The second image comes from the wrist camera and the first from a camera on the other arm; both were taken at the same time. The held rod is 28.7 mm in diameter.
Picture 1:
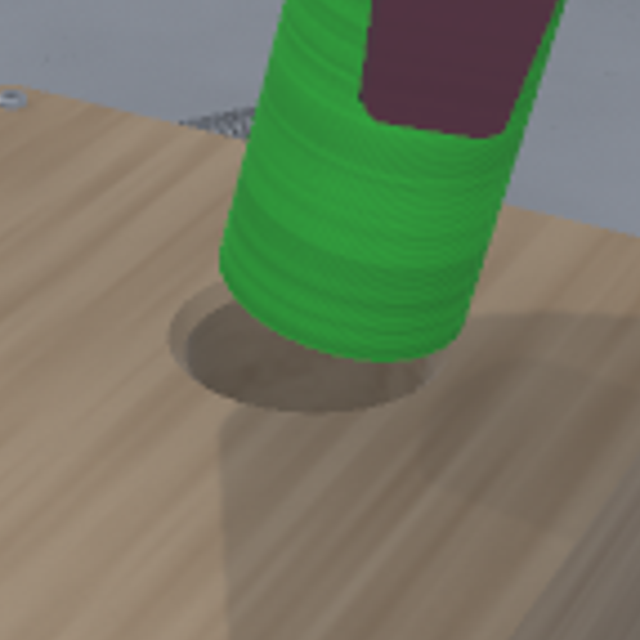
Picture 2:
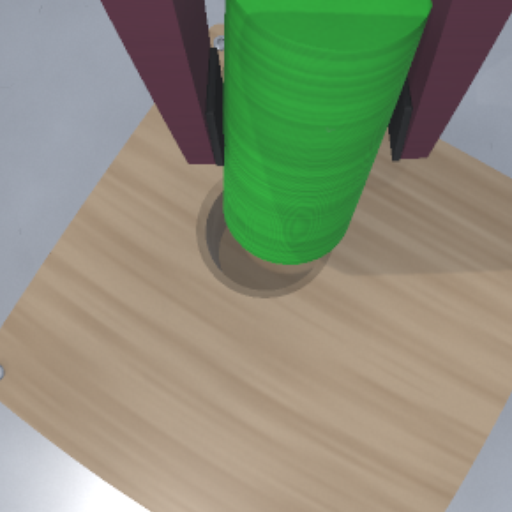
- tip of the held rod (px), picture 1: (342, 281)
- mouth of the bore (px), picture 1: (310, 335)
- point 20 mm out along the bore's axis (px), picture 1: (312, 179)
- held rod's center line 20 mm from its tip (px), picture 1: (386, 131)
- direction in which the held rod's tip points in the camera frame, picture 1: [-0.22, 0.89, 0.41]
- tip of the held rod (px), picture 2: (287, 204)
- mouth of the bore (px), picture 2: (265, 228)
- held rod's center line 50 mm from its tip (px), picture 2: (315, 60)
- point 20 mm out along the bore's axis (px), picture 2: (261, 207)
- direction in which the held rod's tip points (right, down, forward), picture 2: [-0.09, 0.56, 0.82]
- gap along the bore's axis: 9.9 mm
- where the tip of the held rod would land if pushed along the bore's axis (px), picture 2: (288, 215)
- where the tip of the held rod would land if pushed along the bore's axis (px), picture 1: (341, 359)
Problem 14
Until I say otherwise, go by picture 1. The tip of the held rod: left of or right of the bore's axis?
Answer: right
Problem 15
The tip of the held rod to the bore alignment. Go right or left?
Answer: left
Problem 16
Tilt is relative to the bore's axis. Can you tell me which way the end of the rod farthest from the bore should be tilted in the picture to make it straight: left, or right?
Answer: Left
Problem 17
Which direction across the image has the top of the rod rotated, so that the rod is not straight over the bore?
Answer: Right
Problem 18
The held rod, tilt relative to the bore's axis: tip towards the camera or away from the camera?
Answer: away
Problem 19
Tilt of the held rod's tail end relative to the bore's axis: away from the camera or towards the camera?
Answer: towards
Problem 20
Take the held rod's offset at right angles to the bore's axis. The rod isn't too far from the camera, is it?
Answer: No, it isn't.
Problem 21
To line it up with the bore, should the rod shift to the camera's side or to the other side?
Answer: the other side
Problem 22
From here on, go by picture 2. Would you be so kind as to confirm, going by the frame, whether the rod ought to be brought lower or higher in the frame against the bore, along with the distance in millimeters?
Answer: Lower, 3.2 mm
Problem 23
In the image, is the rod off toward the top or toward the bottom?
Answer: Top
